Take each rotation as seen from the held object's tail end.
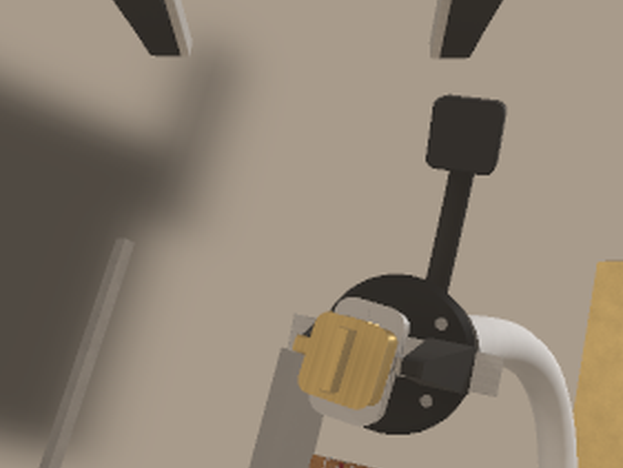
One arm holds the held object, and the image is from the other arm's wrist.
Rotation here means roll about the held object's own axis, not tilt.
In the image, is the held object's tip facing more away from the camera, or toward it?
Toward
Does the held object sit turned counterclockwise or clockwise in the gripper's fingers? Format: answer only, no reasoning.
Counterclockwise
